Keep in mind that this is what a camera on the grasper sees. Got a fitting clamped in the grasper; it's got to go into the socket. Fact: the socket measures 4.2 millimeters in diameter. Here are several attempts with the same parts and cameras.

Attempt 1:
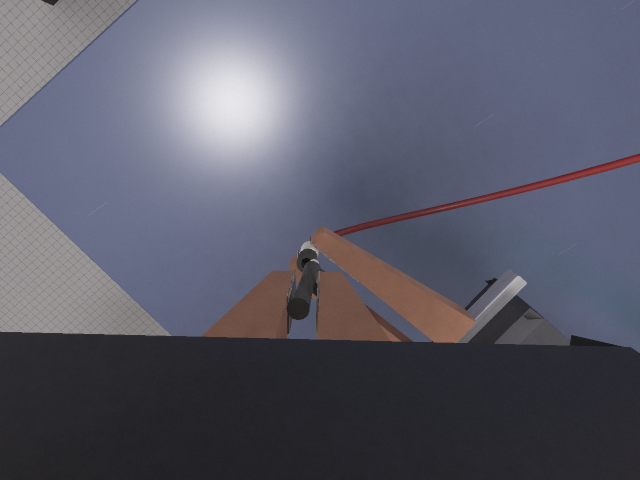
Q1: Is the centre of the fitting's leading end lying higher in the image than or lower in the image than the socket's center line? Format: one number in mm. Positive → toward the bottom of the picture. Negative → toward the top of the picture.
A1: -1
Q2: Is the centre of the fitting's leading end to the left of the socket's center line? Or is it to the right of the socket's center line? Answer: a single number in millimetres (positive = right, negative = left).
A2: +3
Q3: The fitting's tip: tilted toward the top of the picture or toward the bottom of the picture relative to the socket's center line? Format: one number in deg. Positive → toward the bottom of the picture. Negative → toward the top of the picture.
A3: +1
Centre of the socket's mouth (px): (306, 263)

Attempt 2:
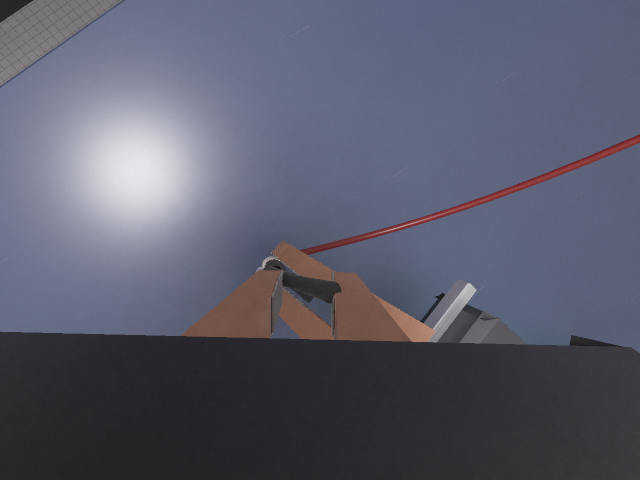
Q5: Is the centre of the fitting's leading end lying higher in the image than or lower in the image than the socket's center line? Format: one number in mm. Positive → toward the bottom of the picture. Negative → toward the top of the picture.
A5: 0
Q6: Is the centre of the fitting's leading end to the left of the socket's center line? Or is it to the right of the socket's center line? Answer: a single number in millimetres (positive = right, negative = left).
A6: -6
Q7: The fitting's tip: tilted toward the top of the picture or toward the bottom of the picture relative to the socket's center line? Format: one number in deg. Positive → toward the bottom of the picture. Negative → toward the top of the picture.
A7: -1
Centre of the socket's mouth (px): (276, 271)

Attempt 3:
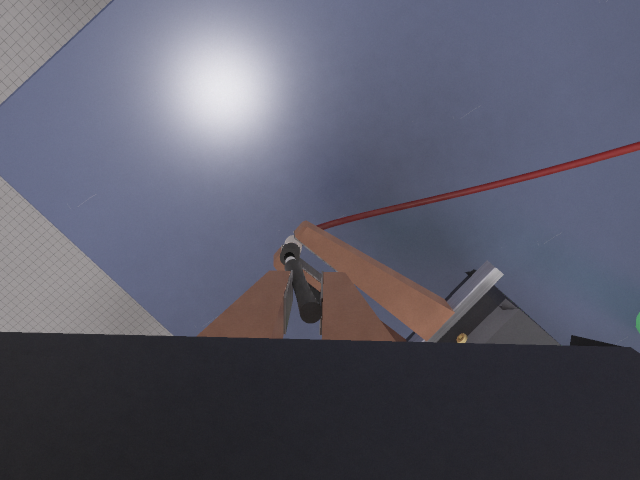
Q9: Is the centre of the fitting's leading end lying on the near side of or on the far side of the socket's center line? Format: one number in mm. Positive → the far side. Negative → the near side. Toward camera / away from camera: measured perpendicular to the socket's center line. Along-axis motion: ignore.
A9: -1
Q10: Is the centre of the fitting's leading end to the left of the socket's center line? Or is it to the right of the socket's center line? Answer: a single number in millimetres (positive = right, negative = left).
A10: +1
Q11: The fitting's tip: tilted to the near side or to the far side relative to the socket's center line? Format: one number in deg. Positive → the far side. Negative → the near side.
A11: +3
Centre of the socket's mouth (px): (289, 257)

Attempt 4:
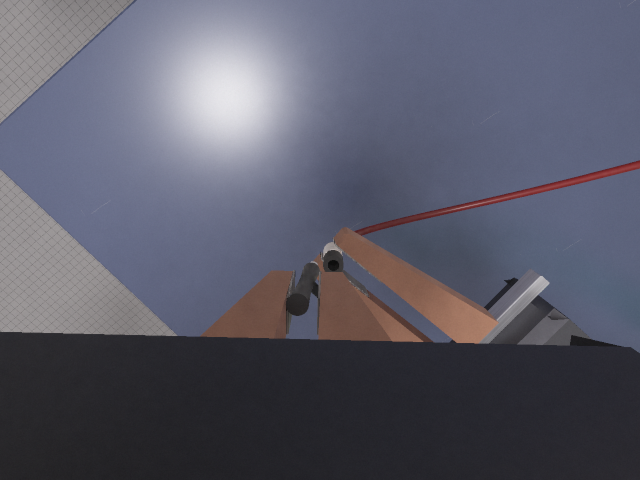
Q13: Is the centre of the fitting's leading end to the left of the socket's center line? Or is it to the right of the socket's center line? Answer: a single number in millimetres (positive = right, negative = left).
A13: -7
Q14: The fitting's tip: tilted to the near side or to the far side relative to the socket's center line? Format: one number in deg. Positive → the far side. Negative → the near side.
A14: +4
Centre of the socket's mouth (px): (333, 265)

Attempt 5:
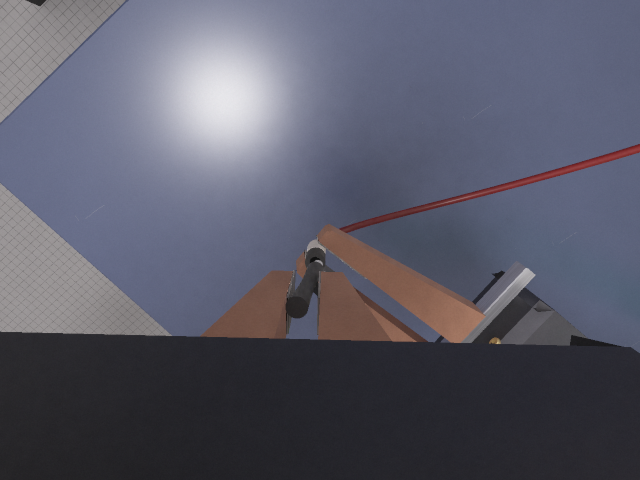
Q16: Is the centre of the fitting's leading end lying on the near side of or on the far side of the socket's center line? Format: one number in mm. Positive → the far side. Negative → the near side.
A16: 0
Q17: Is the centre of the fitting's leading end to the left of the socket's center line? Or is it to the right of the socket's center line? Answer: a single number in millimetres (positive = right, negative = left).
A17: +1
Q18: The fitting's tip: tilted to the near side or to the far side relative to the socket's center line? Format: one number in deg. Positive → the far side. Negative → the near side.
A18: +2
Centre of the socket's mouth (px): (315, 262)

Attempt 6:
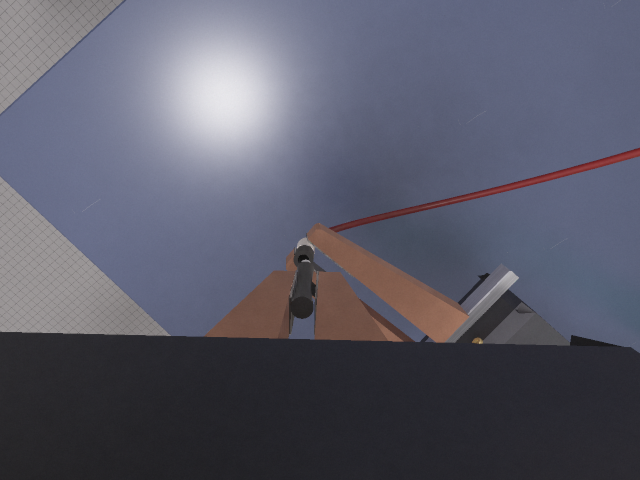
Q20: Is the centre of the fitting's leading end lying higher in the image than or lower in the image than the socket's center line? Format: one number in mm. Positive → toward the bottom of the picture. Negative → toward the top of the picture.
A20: 0
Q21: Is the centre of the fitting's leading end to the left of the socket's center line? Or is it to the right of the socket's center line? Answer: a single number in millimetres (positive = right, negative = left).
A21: +1
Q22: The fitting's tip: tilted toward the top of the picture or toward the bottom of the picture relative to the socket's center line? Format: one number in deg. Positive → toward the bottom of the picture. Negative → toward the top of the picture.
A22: +3
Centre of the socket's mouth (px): (303, 259)

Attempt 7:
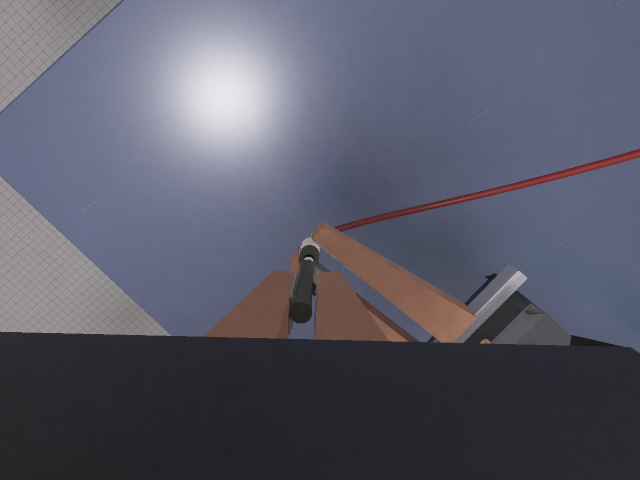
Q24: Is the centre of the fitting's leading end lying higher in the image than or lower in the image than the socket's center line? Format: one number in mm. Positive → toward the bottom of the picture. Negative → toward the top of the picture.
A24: 0
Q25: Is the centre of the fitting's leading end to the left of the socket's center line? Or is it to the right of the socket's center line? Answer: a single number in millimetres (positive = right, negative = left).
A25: 0
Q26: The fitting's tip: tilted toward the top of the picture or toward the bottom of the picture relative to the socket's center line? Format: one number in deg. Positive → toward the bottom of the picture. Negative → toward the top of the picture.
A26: 0
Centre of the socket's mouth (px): (308, 259)

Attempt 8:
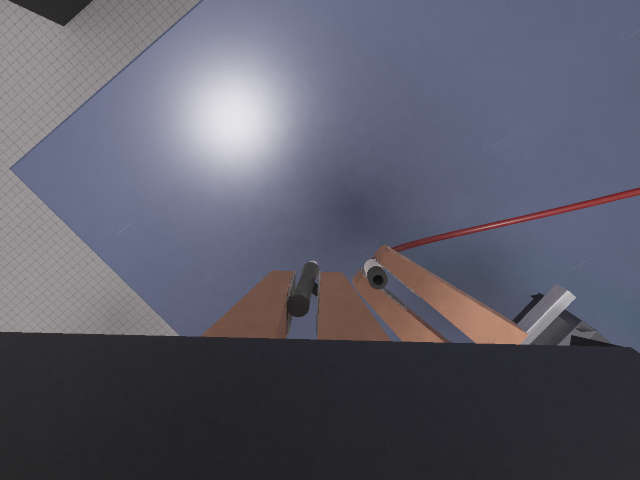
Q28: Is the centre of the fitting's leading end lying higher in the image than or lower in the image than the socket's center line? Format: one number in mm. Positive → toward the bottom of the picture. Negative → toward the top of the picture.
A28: -9
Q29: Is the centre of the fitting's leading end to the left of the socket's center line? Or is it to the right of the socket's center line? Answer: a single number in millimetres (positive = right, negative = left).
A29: -25
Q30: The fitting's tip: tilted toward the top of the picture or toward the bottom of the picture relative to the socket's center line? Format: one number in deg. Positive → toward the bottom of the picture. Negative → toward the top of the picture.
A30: +1
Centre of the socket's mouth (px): (378, 280)
